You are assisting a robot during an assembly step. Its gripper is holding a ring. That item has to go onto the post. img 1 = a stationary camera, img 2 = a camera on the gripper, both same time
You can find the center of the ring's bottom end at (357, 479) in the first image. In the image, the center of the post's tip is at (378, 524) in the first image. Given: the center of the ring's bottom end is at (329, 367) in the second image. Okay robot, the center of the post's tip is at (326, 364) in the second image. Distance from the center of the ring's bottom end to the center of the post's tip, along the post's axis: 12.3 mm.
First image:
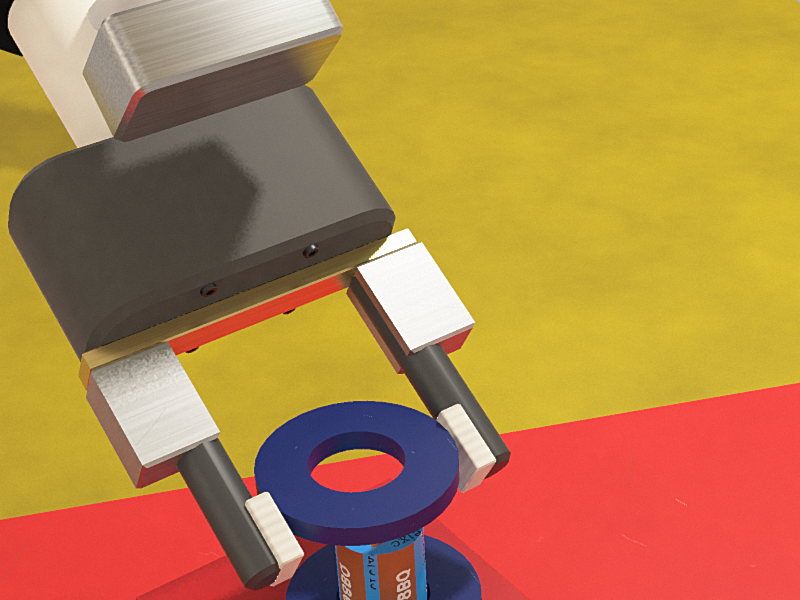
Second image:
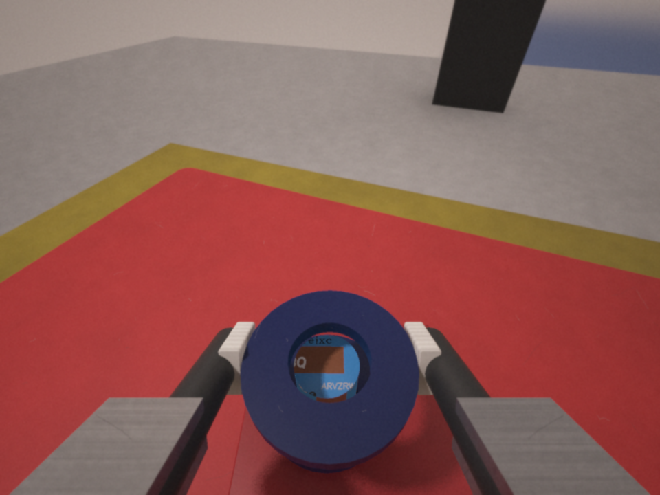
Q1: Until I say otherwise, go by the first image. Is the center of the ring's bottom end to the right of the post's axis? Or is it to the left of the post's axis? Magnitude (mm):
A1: 5 mm left

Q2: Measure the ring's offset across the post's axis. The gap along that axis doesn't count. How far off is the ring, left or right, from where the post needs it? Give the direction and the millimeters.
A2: 5 mm left
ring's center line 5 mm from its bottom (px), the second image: (329, 360)

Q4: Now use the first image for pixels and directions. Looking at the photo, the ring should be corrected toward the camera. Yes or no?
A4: Yes
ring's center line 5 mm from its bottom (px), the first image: (356, 465)
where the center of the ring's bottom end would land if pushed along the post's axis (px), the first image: (360, 513)
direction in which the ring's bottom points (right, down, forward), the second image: [0.00, 0.73, 0.68]
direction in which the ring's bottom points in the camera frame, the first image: [0.05, 0.85, 0.53]
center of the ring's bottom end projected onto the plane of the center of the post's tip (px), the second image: (329, 383)
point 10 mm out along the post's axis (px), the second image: (326, 351)
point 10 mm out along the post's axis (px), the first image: (376, 496)

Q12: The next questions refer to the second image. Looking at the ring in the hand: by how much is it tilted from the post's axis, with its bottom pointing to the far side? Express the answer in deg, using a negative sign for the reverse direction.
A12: 0
